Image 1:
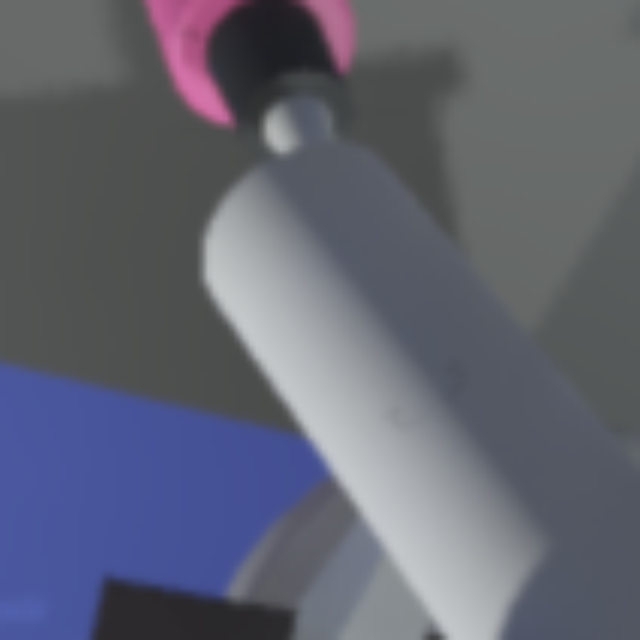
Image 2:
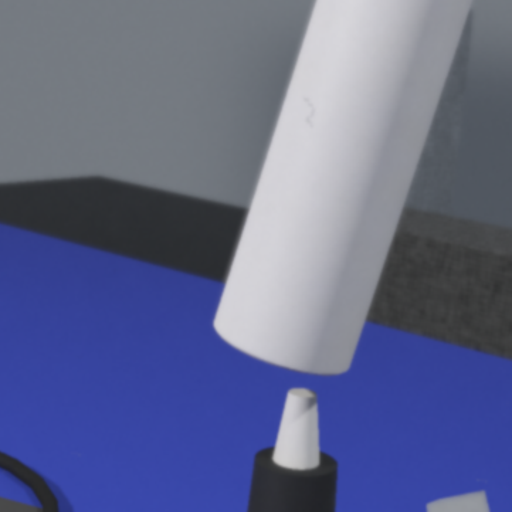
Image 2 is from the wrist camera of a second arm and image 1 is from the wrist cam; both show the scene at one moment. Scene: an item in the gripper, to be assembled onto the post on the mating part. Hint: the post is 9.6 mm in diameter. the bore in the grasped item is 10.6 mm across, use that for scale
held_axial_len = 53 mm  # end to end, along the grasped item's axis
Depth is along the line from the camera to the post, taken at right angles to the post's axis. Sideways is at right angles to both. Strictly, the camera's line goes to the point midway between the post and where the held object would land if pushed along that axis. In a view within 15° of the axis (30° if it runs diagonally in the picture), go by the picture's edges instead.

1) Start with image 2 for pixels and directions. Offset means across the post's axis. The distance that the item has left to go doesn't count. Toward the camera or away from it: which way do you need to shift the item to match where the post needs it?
Away
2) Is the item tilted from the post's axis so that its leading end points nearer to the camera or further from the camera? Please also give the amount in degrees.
1.2° further
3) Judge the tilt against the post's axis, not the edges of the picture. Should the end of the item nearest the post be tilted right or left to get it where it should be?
right
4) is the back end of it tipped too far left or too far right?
right
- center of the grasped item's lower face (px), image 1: (300, 230)
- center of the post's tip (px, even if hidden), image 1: (321, 178)
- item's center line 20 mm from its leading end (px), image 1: (440, 414)
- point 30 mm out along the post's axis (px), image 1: (441, 461)
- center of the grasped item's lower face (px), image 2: (281, 346)
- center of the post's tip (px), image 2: (302, 392)
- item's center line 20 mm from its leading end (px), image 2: (341, 161)
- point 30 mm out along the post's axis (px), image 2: (329, 102)
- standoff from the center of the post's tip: 5 mm
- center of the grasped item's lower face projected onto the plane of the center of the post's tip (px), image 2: (276, 392)
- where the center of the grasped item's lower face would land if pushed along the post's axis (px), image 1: (284, 190)
